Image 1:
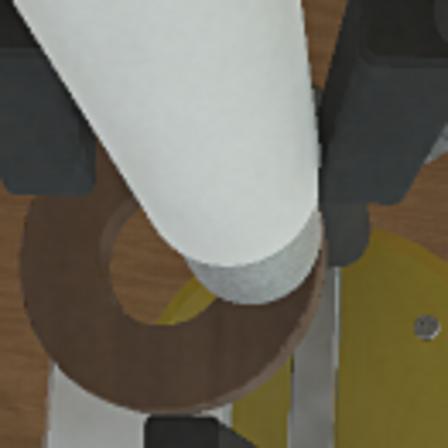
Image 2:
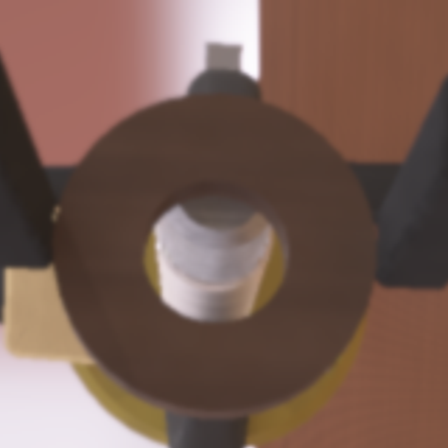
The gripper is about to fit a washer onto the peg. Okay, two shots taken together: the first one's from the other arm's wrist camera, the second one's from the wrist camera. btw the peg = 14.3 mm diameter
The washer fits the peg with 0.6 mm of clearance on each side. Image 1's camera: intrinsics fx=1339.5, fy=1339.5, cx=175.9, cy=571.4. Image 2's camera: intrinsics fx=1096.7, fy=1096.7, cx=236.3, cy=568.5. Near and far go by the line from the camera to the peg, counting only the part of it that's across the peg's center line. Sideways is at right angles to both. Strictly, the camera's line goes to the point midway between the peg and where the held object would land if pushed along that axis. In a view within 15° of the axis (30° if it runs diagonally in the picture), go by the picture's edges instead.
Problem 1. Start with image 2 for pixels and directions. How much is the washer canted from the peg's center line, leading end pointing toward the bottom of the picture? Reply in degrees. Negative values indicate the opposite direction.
+7
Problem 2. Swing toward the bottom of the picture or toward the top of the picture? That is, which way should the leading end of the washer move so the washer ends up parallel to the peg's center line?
Up
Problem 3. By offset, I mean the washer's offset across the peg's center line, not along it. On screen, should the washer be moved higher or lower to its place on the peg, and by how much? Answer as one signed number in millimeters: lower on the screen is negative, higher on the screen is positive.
+10.3 mm
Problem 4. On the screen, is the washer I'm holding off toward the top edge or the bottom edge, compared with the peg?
bottom
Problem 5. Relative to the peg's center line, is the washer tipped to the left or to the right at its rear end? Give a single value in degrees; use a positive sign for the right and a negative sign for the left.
+1
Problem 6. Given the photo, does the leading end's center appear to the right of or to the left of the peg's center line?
Left
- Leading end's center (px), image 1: (164, 254)
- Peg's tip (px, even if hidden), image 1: (253, 239)
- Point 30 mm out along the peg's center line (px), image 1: (274, 298)
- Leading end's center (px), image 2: (214, 264)
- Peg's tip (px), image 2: (220, 183)
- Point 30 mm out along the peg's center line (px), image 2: (230, 84)
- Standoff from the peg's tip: 5.1 mm
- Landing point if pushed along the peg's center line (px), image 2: (213, 274)
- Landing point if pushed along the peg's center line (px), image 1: (156, 243)
